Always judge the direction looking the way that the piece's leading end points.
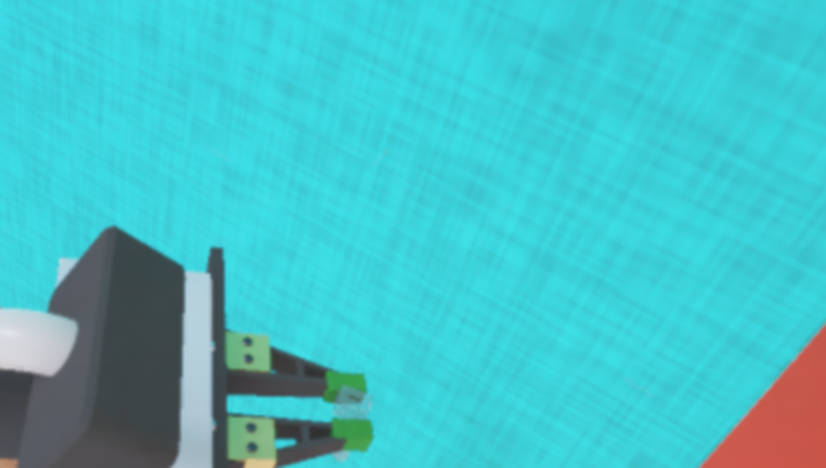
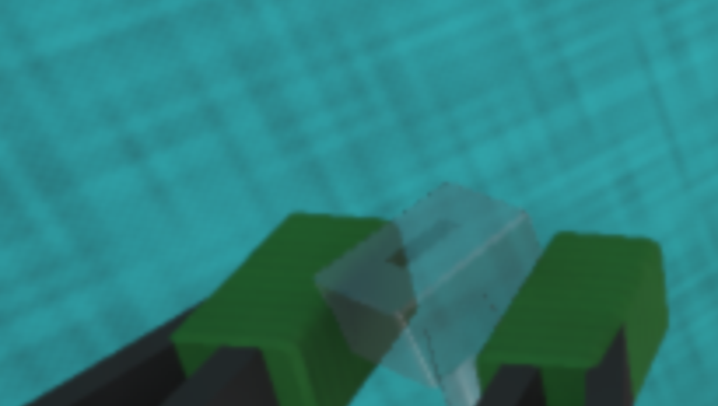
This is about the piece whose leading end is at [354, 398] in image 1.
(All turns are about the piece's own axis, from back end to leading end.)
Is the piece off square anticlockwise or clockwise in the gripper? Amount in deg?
anticlockwise, 25.1 degrees
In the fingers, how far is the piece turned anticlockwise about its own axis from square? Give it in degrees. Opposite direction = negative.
25.1
